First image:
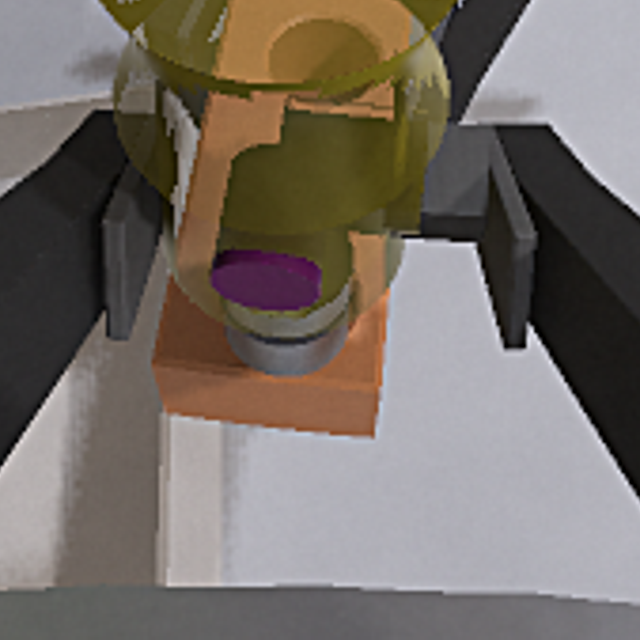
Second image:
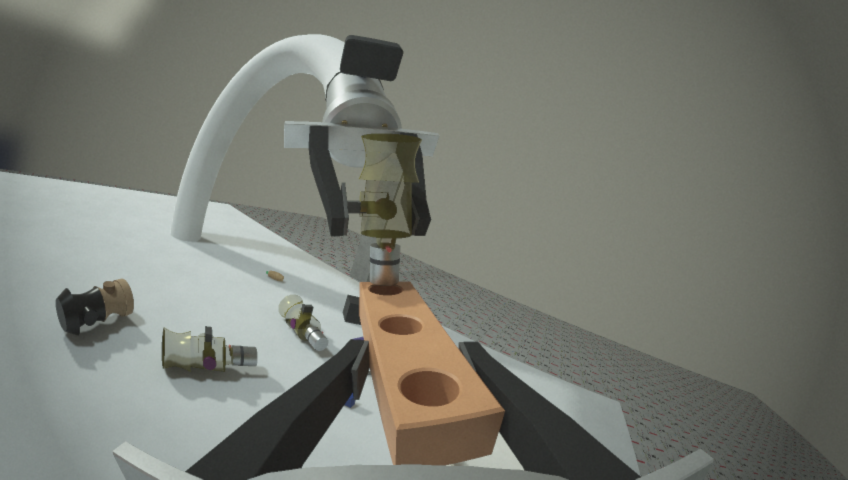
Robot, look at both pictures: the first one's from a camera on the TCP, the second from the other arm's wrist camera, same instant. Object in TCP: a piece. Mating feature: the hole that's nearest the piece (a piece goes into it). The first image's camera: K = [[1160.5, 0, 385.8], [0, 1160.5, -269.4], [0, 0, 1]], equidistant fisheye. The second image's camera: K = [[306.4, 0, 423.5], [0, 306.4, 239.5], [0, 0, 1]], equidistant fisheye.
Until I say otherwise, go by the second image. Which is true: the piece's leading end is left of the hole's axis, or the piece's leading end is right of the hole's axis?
left

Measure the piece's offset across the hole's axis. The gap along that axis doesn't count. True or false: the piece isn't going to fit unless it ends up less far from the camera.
True

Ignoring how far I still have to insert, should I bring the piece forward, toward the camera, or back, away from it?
I should bring it forward.

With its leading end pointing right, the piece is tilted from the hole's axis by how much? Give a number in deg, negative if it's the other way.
0

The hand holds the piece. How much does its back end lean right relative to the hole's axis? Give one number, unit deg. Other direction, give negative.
0
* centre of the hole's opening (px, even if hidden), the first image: (291, 294)
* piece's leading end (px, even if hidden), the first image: (286, 324)
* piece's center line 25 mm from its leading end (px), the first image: (284, 248)
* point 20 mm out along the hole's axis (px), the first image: (289, 234)
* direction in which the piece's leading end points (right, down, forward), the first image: [-0.06, 0.80, 0.59]
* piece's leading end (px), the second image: (384, 281)
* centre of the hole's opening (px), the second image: (385, 288)
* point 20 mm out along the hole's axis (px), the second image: (386, 257)
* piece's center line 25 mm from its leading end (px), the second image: (385, 242)
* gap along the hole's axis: 3 mm
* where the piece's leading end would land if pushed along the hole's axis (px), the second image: (383, 285)
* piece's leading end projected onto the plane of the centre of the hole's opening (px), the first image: (286, 331)
